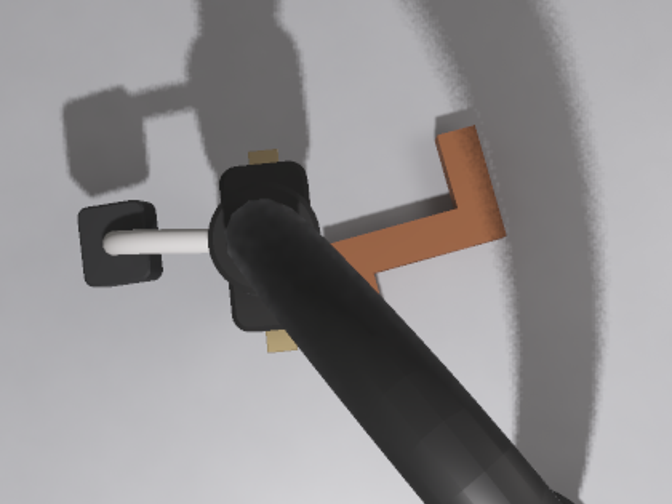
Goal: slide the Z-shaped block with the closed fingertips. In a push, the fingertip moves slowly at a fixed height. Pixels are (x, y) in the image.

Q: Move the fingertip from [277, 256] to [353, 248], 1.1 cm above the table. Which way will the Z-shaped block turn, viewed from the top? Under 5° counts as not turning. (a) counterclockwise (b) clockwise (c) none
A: c
